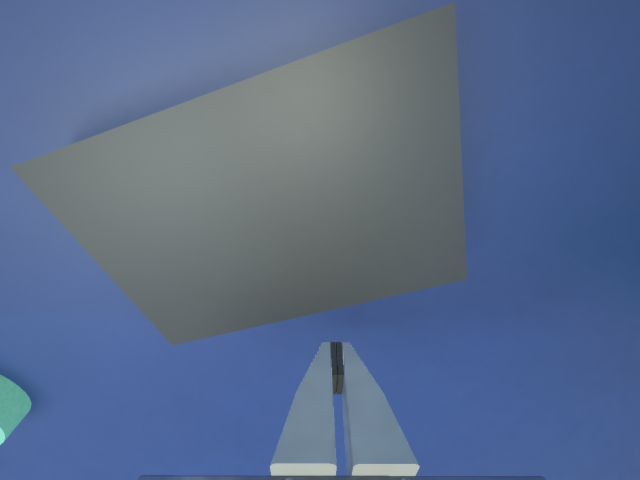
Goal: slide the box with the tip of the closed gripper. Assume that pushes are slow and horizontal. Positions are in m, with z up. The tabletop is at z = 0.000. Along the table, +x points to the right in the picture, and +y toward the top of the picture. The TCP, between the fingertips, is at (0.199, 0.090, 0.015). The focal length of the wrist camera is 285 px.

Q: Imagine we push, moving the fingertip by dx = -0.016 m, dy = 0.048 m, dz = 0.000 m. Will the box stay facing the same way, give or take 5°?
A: Yes.

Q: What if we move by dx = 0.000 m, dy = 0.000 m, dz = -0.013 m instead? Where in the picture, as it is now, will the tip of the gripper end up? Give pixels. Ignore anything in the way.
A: (333, 329)

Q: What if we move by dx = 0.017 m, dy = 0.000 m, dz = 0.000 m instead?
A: (370, 350)

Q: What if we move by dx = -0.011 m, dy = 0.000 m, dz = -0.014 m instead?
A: (312, 328)
